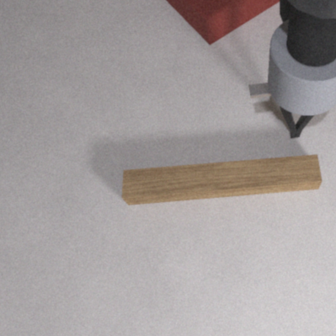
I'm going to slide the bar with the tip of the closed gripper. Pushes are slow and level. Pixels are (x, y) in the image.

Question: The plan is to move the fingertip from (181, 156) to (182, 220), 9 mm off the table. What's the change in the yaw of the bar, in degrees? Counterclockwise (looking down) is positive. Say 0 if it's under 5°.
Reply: 30
